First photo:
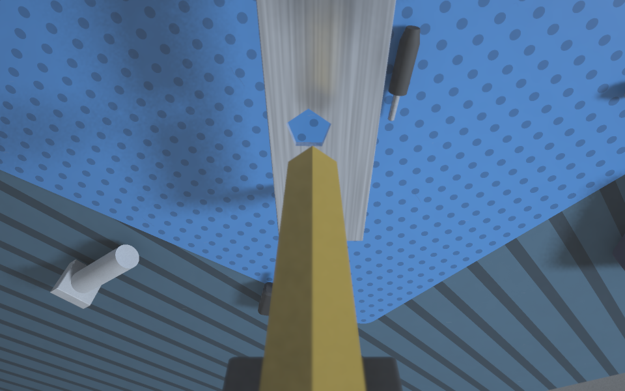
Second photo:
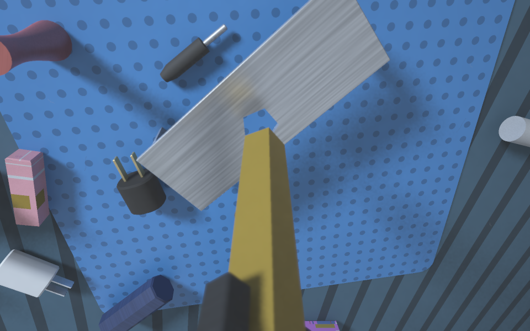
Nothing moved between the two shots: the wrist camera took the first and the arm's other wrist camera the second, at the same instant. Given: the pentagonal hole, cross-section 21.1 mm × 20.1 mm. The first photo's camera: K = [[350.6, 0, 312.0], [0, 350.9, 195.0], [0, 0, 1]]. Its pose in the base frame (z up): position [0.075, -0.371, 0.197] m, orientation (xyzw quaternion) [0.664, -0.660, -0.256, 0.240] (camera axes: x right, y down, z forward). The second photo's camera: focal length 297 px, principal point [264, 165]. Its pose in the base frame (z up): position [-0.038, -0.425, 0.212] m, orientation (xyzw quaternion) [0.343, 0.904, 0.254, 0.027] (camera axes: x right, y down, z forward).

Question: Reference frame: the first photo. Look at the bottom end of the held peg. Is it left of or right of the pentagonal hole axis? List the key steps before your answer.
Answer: Tip at [312, 167], pentagonal hole at [308, 130]
Gap along the axis ≈ 29.3 mm
Pushed straight in, it lands at [313, 130]
Its miss has a component of 5.3 px right
Scale that way ≈ 2.12 px/mm
Offset = 5.3 / 2.12 = 2.5 mm
Final answer: Right
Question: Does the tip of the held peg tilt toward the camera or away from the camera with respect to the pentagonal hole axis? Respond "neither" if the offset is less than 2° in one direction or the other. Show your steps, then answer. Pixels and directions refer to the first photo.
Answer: Tip at [312, 167]
50 mm back along its center line: [312, 249]
If it were straight, that would be at [308, 266]
The difference has a component of 15.4 px toward the camera
At about 2.15 px/mm, that's 15.4 / 2.15 = 7.2 mm
Its back end leans asin(7.2 / 50) = 8° that way, so its tip points away from the camera
Final answer: Away
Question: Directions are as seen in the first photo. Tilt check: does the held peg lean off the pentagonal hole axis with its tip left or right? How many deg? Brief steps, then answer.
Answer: Tip at [312, 167]
50 mm back along its center line: [312, 249]
If it were straight, that would be at [308, 266]
The difference has a component of 2.8 px right
At about 3.38 px/mm, that's 2.8 / 3.38 = 0.8 mm
Its back end leans asin(0.8 / 50) = 1° that way, so its tip points left
Final answer: Left, 1°
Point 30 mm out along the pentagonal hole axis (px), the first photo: [306, 168]
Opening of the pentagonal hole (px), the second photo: [259, 126]
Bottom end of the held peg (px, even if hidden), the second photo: [263, 144]
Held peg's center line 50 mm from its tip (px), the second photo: [262, 215]
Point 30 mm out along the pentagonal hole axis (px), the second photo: [266, 148]
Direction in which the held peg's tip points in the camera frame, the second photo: [0.00, -0.54, 0.84]
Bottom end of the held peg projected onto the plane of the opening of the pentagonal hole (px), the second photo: [257, 123]
